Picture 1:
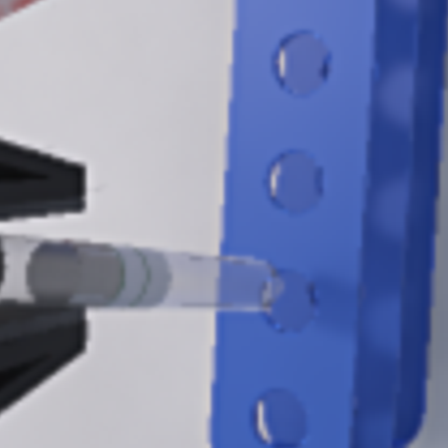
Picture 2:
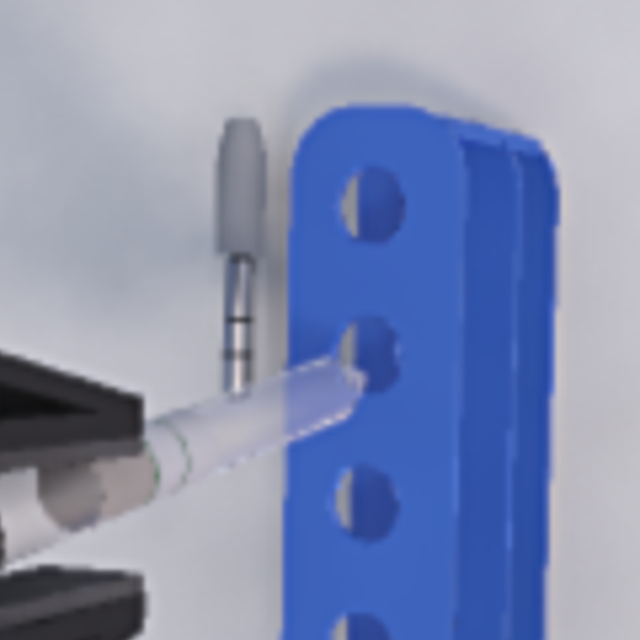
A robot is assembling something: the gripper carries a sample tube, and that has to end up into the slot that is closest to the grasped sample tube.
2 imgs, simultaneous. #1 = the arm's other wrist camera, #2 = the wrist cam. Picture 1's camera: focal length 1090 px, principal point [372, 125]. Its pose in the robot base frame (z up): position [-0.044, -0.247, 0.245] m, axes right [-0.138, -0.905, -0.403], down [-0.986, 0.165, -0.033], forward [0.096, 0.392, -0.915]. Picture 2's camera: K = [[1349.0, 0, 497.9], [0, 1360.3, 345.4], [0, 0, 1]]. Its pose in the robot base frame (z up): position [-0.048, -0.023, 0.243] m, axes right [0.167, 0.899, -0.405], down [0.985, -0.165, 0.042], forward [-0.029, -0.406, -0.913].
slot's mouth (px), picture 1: [287, 301]
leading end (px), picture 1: [278, 286]
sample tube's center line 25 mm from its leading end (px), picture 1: [214, 282]
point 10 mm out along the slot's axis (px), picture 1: [263, 307]
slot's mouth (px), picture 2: [366, 355]
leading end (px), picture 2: [358, 378]
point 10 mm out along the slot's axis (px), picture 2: [336, 358]
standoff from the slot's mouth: 4 mm
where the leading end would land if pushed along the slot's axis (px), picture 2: [369, 377]
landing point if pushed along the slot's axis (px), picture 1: [286, 284]
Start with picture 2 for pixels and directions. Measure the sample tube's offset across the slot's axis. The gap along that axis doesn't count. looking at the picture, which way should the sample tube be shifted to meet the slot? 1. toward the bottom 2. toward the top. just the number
2
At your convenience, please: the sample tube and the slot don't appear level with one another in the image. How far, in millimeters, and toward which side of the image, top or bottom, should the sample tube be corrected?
Toward the top, 4 mm
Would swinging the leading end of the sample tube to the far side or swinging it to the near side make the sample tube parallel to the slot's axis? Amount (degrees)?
1° to the far side
